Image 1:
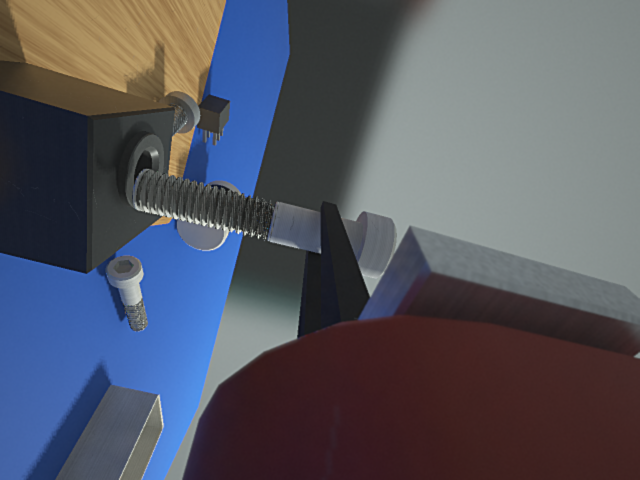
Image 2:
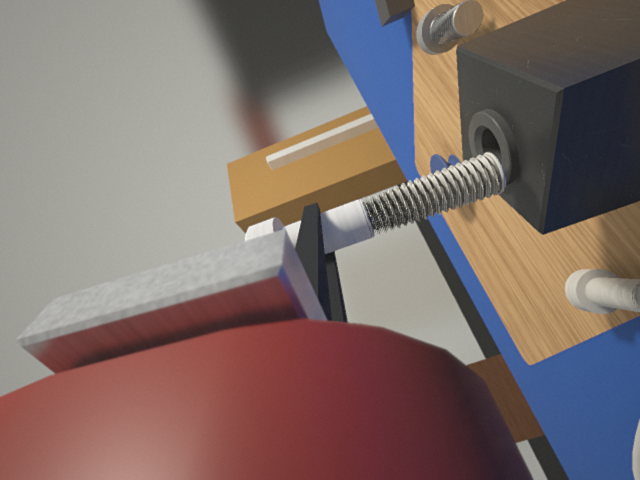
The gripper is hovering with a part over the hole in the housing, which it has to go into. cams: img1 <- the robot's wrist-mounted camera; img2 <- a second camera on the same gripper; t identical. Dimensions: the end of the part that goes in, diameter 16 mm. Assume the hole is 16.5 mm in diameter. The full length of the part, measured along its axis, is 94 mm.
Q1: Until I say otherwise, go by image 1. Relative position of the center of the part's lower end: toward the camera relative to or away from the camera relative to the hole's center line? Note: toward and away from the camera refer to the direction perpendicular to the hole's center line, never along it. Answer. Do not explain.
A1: Toward

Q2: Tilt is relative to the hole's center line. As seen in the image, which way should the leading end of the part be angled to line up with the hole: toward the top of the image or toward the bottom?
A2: top

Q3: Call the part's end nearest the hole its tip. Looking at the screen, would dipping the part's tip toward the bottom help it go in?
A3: No

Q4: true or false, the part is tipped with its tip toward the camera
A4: true
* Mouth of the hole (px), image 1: (147, 172)
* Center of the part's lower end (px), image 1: (142, 189)
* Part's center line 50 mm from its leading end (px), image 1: (277, 222)
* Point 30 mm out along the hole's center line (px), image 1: (221, 192)
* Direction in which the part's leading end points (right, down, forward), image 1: [-0.96, -0.23, -0.14]
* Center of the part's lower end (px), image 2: (495, 172)
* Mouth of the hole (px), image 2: (487, 150)
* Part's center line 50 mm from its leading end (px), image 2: (362, 219)
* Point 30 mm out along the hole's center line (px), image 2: (414, 178)
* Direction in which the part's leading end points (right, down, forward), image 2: [0.93, -0.33, -0.14]
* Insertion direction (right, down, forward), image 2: [0.93, -0.35, -0.10]
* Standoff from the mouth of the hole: 5.8 mm
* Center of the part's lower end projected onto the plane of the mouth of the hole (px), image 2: (510, 166)
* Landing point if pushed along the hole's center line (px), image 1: (125, 184)
